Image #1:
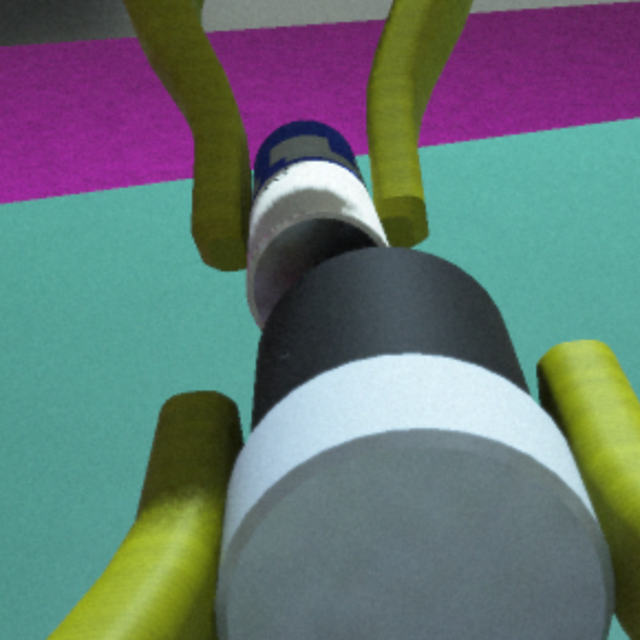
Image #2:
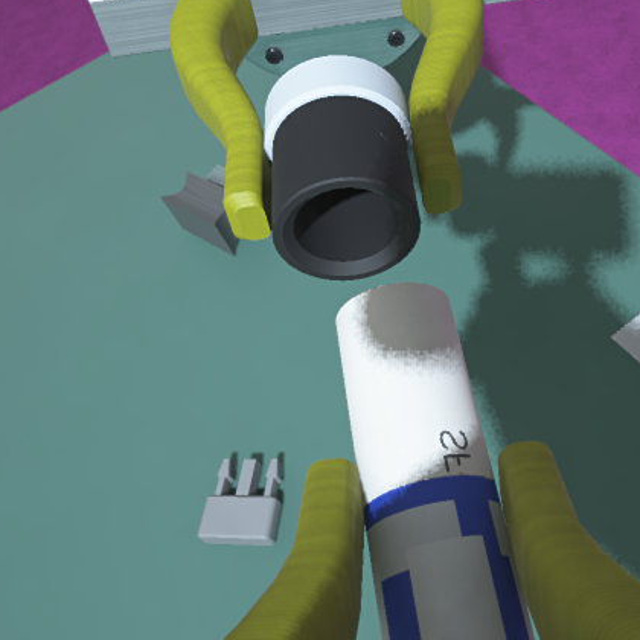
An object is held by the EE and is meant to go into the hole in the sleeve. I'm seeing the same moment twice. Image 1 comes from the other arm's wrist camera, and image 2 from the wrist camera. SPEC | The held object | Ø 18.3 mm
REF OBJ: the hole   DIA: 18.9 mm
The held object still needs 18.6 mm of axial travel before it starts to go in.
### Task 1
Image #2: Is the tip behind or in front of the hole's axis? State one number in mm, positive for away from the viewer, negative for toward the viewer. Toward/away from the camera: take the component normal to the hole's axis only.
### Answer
-0.6
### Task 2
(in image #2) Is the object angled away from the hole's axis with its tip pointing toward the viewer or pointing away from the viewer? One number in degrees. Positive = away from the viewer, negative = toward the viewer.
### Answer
-8
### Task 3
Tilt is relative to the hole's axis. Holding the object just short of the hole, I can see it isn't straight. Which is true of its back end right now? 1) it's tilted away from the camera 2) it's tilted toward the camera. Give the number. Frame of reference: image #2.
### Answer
1
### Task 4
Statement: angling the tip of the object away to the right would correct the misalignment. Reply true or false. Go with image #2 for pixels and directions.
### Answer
true
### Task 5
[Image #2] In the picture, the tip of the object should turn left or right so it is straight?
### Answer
right
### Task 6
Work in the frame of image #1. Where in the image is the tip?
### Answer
[322, 285]
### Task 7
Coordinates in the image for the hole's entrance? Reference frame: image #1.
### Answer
[384, 363]
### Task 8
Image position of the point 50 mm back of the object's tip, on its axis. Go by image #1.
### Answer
[307, 189]
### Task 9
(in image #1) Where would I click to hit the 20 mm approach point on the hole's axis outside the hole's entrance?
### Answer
[372, 276]
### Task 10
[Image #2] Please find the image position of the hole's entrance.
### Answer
[347, 233]
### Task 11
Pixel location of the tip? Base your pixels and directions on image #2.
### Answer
[392, 312]
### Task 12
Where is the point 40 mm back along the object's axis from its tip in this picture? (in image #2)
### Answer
[447, 585]
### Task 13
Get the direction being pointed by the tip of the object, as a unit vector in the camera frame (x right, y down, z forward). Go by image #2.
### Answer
[-0.17, -0.78, 0.60]
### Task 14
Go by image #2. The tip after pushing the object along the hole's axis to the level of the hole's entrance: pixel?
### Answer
[381, 227]
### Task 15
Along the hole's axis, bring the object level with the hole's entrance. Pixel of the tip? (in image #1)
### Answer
[324, 368]
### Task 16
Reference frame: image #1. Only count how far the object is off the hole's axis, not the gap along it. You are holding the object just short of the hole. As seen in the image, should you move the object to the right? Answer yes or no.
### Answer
Yes
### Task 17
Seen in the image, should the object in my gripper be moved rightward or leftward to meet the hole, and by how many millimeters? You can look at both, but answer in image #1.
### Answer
Rightward, 6.1 mm
